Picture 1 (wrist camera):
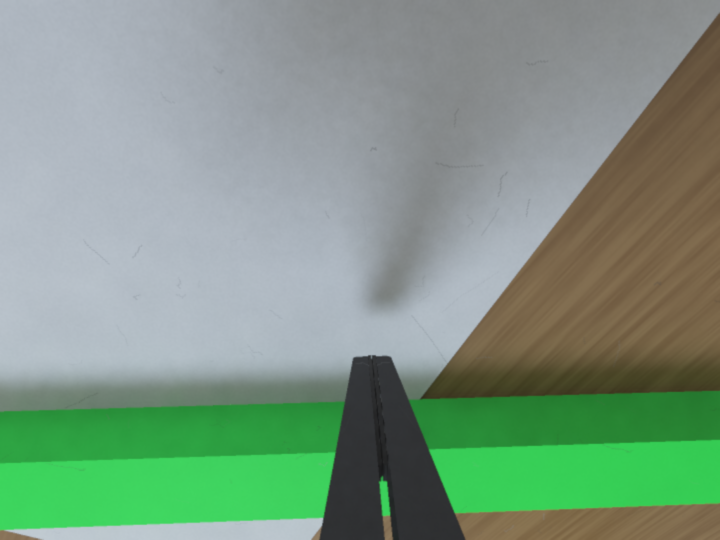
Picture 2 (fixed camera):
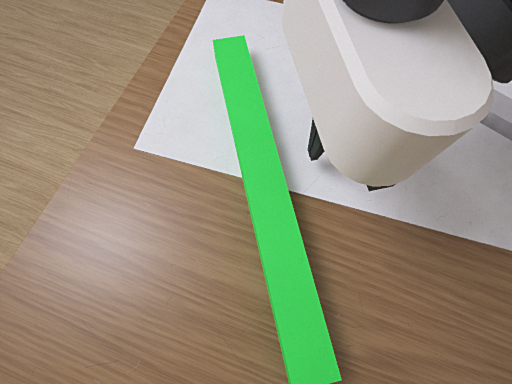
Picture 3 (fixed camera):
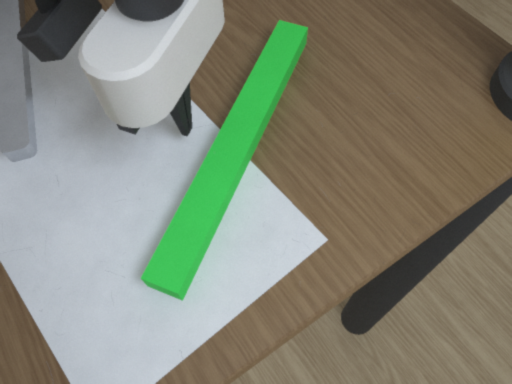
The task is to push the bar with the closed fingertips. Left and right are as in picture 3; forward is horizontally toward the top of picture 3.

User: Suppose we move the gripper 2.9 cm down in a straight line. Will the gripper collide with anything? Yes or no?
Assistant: Yes
